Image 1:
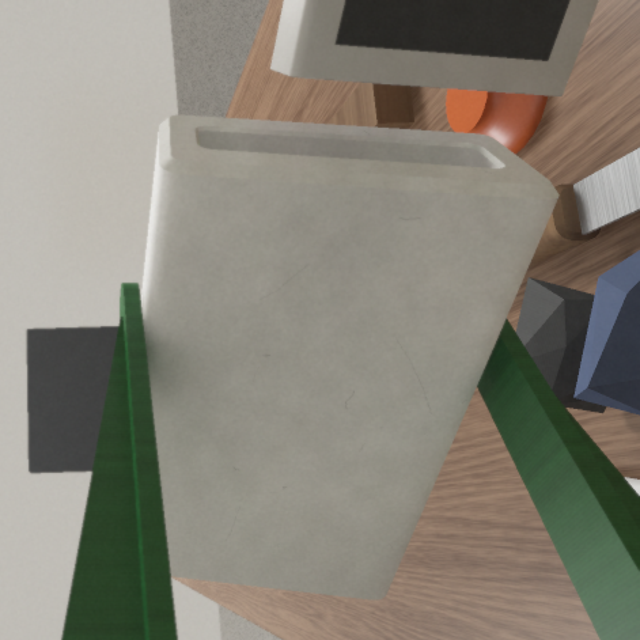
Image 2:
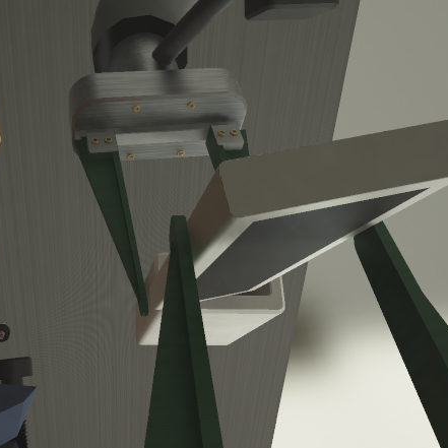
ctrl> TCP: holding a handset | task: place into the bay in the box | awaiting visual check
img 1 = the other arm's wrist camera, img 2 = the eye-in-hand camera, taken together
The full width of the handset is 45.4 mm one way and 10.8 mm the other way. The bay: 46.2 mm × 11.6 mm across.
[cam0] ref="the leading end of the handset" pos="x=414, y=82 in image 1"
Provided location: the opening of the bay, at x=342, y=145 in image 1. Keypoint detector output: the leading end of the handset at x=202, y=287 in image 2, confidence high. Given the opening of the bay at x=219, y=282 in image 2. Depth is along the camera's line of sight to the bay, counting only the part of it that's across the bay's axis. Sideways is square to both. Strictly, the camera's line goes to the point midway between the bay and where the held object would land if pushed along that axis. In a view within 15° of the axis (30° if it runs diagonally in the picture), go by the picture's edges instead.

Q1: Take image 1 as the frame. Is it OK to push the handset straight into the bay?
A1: Not yet. Swing the handset's rear end 6° nearer to the camera, pivoting on its tip. Turn it 12° clockwise, as seen from its rear end. Shift the handset 8 mm to the left and 8 mm nearer to the camera. Then guide it straight in.
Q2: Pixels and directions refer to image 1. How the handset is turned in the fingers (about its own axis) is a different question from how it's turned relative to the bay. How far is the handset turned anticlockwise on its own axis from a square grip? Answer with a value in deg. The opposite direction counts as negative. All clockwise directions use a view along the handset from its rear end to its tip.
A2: 12
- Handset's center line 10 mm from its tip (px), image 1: x=433, y=14
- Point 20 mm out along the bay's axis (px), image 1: x=375, y=13
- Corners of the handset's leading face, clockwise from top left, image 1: x=267, y=68, x=521, y=86, x=567, y=97, x=292, y=77
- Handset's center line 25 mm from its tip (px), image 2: x=214, y=277
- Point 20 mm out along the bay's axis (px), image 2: x=231, y=269
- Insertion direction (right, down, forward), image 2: [-0.06, 0.34, 0.94]
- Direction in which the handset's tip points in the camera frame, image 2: [-0.02, 0.24, 0.97]
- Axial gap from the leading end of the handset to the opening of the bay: 9 mm
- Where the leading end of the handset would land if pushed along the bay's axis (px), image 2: x=198, y=293
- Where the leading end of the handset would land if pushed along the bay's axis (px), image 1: x=397, y=140
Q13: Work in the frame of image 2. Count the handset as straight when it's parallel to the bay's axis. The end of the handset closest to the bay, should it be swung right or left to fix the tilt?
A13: It should be swung left.
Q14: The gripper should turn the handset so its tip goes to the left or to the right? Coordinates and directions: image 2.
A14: So the tip goes to the left.
